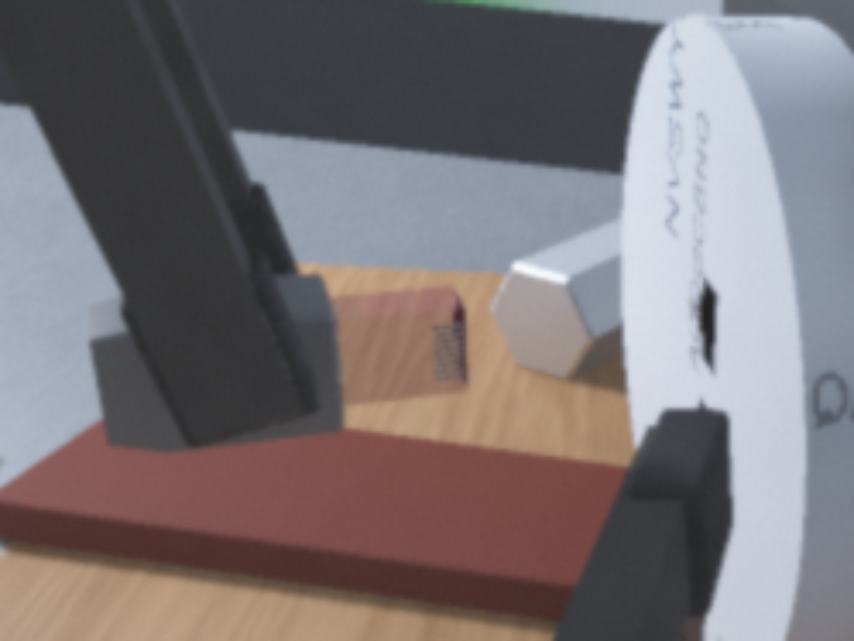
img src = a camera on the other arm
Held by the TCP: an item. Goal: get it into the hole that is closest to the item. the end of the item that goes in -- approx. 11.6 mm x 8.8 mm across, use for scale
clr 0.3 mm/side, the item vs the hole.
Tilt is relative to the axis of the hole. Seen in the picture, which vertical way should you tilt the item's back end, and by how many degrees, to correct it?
Up, 2°
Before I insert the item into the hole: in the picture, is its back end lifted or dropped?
Dropped
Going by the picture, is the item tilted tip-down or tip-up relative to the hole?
tip-up
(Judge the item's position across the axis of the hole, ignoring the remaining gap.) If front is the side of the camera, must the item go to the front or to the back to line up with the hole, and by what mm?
To the back, 4.4 mm.
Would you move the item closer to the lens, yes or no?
No
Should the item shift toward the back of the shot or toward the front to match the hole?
Toward the back
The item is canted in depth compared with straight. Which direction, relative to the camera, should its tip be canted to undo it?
Toward the camera
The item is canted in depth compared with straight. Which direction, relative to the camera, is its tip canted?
Away from the camera
